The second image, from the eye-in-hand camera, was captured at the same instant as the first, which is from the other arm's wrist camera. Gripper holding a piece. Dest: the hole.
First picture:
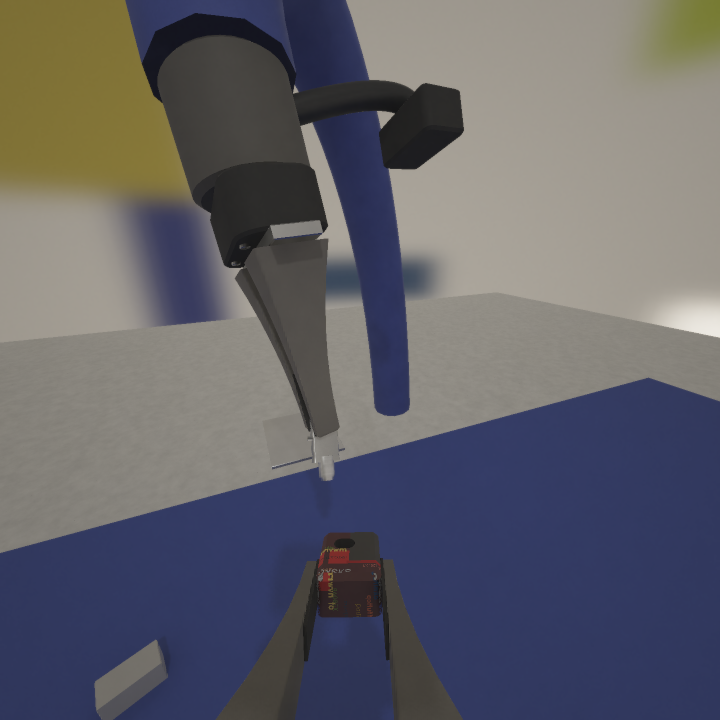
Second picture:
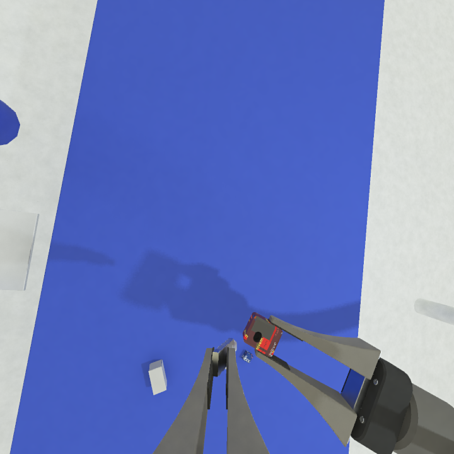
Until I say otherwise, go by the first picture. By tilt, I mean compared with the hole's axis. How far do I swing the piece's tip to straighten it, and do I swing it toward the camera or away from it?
19°, away from the camera
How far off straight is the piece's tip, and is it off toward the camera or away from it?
19°, toward the camera
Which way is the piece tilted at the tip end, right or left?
Right
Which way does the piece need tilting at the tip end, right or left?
Left
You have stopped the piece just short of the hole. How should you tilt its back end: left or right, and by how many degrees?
Right, 2°
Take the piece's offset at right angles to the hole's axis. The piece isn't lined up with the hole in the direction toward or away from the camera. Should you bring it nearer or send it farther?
Nearer
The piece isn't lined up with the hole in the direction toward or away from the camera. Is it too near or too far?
Too far
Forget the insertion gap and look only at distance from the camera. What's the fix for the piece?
Move it toward the camera.
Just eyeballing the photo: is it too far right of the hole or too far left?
It's too far left.
